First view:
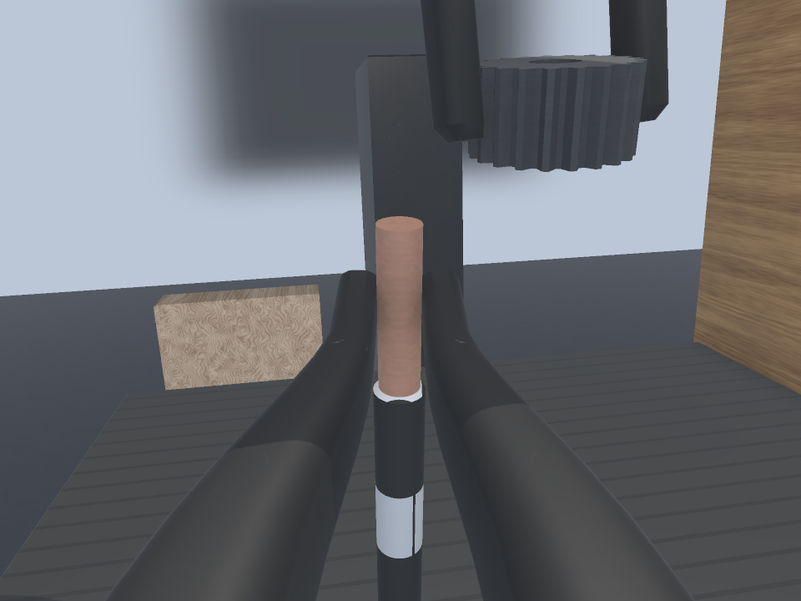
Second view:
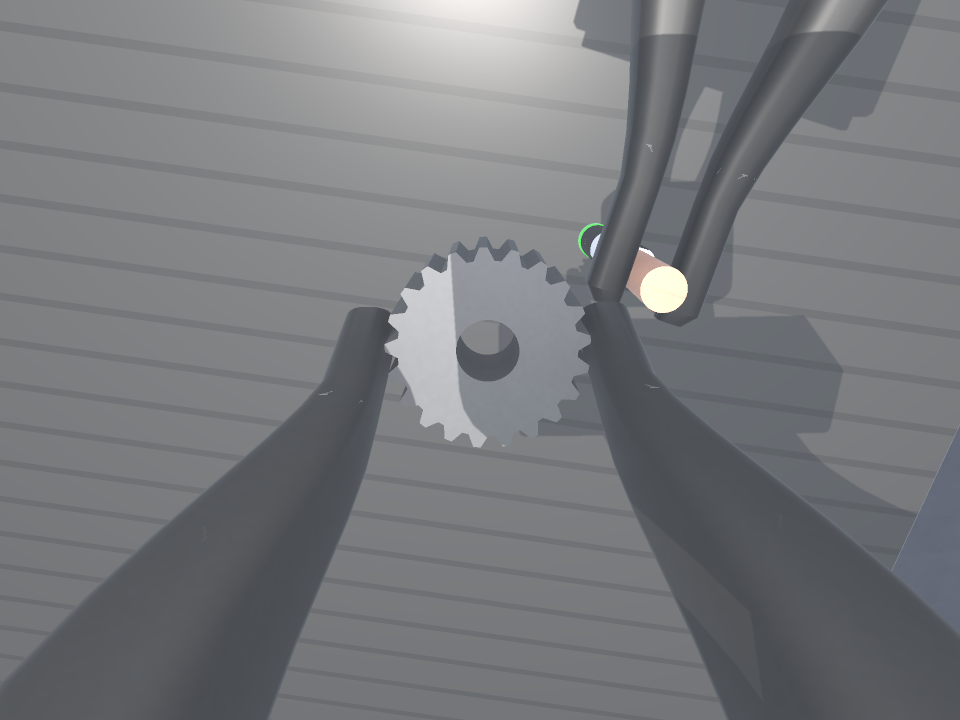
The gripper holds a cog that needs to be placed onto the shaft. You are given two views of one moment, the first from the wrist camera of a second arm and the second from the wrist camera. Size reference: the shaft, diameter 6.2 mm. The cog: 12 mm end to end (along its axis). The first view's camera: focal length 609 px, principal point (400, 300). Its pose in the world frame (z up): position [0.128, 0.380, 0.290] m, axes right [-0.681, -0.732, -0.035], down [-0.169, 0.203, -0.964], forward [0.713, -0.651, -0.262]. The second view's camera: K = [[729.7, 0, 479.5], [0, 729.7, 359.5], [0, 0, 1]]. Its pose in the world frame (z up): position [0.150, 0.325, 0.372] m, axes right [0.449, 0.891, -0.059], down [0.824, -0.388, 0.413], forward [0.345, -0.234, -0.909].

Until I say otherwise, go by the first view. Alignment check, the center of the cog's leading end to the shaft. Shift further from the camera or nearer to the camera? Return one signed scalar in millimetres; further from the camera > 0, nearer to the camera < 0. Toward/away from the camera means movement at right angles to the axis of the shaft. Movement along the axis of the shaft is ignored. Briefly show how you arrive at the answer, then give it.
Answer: The first view: leading end at (549, 152), shaft at (399, 223)
The second view: leading end at (487, 327), shaft at (663, 289)
Let g be the gap along the axis, d the offset away from the first view's camera, and s the offset to the right in the first view
s ≈ 19.5 mm
In the first view it looks 9.9 mm out along the axis: 0.95 g + 0.31 d - 0.04 s = 9.9
In the second view it looks 16.4 mm across the axis (down is positive): 0.98 d + 0.18 s = 16.4
Solving: g = 7.0 mm, d = 13.2 mm
So: -13.2
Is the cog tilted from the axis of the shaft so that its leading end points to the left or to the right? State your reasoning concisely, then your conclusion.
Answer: Leading end at (549, 152)
10 mm back along its center line: (554, 77)
If it were straight, that would be at (557, 76)
The difference has a component of 3.2 px to the left
At about 7.67 px/mm, that's 3.2 / 7.67 = 0.4 mm
Its back end leans asin(0.4 / 10) = 2° that way, so its leading end points to the right
So: Right
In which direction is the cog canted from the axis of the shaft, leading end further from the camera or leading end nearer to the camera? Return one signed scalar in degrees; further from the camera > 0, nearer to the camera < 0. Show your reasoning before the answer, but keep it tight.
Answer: Leading end at (549, 152)
10 mm back along its center line: (554, 77)
If it were straight, that would be at (557, 76)
The difference has a component of 0.0 px further from the camera
At about 1.07 px/mm, that's 0.0 / 1.07 = 0.0 mm
Its back end leans asin(0.0 / 10) = 0° that way
So: 0
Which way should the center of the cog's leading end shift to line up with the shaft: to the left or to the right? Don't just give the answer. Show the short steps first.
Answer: Leading end at (549, 152), shaft at (399, 223)
Gap along the axis ≈ 6.9 mm
Pushed straight on, it lands at (544, 200)
Its miss has a component of 143.0 px to the right
Scale that way ≈ 7.33 px/mm
Offset = 143.0 / 7.33 = 19.5 mm
So: Left
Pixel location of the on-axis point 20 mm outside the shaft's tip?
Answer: (399, 57)
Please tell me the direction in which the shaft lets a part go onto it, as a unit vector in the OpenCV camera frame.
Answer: [0.00, 0.90, 0.43]
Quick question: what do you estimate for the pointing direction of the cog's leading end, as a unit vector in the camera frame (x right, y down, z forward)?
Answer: [0.04, 0.90, 0.42]
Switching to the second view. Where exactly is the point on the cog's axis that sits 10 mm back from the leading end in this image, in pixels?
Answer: (487, 346)
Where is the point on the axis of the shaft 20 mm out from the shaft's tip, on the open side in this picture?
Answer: (702, 317)
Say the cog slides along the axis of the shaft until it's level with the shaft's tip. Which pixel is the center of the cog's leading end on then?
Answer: (488, 317)
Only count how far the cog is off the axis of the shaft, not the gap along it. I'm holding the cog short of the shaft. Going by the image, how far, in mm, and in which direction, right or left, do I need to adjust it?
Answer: 23.2 mm, right
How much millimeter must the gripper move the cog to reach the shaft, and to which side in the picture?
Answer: 23.2 mm to the right
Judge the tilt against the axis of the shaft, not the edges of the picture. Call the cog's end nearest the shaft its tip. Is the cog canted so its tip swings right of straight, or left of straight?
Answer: Left
